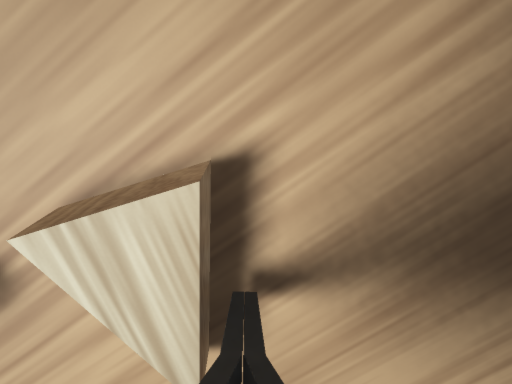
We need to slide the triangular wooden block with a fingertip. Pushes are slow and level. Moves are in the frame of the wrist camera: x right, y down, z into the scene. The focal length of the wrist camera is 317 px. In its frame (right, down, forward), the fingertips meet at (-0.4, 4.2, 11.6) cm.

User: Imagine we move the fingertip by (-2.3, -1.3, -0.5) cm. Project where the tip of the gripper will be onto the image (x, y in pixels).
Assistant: (177, 273)

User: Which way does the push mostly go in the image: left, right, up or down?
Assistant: left

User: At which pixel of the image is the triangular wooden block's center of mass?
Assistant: (151, 265)

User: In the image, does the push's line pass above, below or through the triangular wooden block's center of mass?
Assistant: Through it

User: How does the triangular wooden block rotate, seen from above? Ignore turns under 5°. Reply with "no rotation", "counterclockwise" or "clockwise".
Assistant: no rotation
